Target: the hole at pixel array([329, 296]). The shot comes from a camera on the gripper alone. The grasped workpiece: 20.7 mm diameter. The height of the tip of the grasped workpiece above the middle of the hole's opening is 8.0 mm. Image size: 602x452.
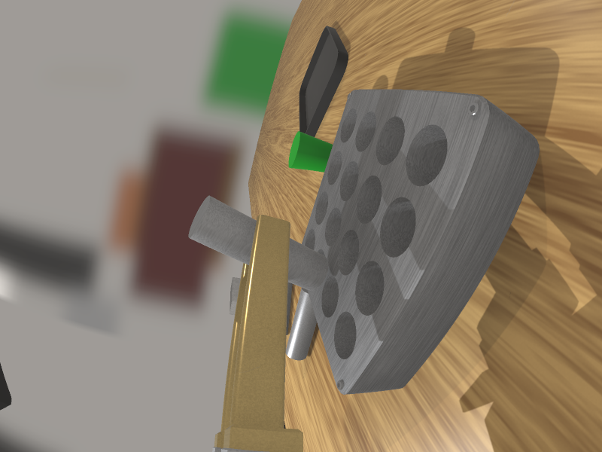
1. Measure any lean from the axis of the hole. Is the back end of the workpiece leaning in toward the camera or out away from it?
toward

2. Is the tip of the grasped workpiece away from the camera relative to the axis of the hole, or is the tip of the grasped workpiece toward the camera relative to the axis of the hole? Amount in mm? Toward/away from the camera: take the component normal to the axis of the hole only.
away, 5.1 mm

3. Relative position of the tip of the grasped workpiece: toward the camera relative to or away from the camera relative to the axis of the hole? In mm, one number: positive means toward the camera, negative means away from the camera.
-5.1

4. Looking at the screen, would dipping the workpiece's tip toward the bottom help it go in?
No

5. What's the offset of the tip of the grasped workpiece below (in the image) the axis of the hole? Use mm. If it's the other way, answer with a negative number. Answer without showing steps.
-12.3

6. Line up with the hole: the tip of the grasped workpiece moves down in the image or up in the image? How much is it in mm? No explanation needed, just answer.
down, 12.3 mm
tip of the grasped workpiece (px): [314, 272]
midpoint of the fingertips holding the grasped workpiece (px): [265, 242]
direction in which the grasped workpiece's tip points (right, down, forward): [0.76, 0.43, 0.50]
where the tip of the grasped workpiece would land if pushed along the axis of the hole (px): [328, 274]
